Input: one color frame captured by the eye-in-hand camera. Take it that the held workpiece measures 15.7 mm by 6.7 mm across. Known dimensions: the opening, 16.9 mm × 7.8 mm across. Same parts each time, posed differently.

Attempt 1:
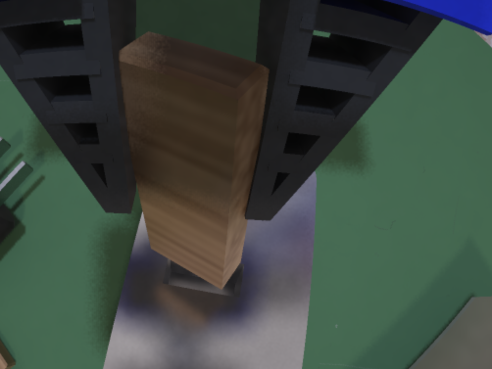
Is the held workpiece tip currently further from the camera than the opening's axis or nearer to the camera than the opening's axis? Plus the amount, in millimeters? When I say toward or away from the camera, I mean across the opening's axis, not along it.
nearer, 1.2 mm
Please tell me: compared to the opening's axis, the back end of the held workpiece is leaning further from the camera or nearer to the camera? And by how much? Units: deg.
further, 8°
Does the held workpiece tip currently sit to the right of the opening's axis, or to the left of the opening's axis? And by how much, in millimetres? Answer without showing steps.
left, 2.2 mm
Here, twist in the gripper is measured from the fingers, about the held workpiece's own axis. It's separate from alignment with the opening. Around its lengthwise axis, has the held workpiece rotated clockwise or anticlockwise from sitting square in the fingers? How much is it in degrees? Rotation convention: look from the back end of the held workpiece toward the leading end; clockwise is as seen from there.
clockwise, 32°

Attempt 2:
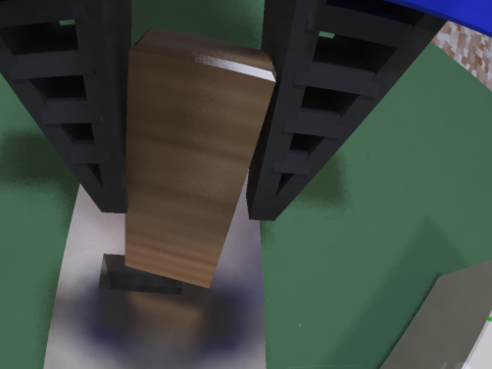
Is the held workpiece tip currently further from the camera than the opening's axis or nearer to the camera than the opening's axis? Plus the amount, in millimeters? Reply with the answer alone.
nearer, 0.5 mm
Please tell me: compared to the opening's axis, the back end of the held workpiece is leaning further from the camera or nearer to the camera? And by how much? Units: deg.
further, 7°
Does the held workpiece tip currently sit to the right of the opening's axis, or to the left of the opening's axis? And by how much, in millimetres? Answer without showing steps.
right, 5.4 mm
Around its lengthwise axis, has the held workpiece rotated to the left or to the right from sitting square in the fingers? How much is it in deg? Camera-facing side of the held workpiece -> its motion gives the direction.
left, 11°

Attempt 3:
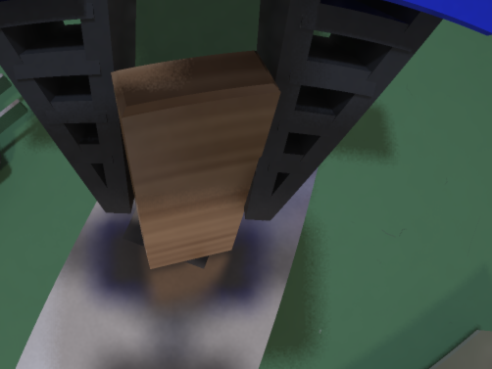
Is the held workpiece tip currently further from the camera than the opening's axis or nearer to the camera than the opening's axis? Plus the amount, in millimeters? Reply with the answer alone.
nearer, 1.9 mm
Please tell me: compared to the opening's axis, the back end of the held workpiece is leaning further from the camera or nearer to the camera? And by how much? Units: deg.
further, 1°
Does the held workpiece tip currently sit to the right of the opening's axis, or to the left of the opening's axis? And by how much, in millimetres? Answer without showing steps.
right, 3.3 mm
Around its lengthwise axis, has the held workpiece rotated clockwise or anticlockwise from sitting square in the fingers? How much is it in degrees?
anticlockwise, 17°

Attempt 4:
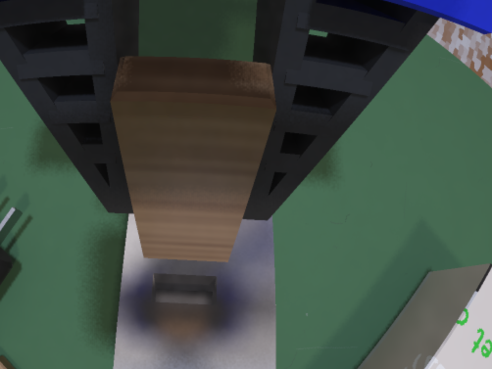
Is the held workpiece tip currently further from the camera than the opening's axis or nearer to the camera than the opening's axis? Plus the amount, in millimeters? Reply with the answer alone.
0.0 mm
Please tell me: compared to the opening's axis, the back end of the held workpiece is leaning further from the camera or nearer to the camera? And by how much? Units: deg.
0°
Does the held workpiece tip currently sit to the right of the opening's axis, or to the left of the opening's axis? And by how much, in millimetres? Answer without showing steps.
0.0 mm
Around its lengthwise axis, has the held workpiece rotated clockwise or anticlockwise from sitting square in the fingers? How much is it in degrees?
0°

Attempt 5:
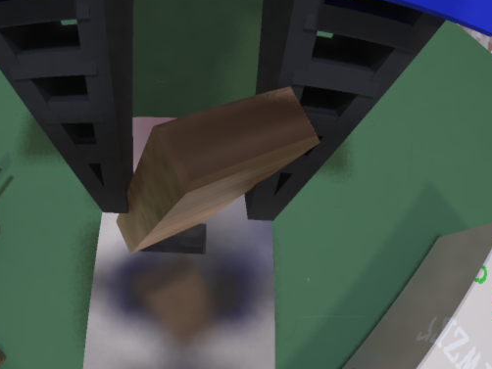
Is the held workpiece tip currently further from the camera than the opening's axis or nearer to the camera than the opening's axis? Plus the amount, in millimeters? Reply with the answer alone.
nearer, 3.7 mm
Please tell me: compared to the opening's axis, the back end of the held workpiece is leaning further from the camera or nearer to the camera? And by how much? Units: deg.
nearer, 16°
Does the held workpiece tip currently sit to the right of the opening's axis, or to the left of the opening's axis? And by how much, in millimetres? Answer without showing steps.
left, 1.8 mm
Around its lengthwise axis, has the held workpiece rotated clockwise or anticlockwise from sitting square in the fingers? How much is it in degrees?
anticlockwise, 29°

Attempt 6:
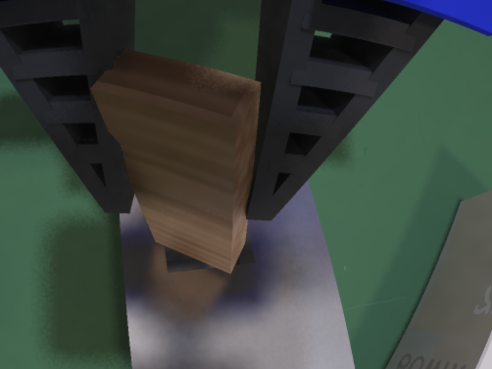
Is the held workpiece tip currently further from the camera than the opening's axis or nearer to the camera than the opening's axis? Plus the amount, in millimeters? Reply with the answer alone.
further, 0.4 mm
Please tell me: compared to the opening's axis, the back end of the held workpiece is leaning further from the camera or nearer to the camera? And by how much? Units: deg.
nearer, 2°
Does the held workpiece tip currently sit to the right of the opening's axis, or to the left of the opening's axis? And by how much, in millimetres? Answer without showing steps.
left, 1.8 mm
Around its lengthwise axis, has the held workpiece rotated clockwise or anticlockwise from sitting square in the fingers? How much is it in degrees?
clockwise, 24°
